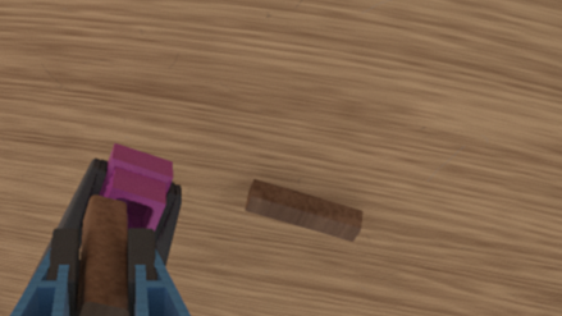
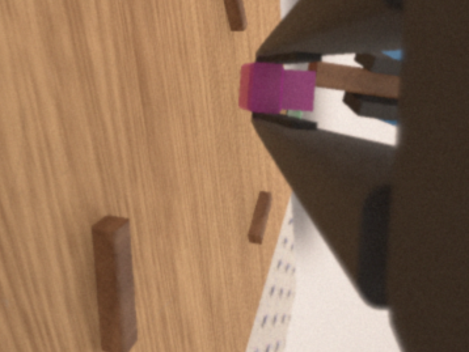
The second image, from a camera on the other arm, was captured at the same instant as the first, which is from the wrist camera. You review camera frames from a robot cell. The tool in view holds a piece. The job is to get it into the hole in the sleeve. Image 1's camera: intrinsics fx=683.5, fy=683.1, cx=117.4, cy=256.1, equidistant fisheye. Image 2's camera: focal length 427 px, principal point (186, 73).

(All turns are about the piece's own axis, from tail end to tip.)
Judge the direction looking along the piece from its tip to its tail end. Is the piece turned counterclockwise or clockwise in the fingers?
Counterclockwise

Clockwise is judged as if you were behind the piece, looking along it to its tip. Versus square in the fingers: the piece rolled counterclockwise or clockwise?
Clockwise

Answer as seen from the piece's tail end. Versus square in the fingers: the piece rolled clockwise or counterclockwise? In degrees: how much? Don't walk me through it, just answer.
Clockwise, 16°
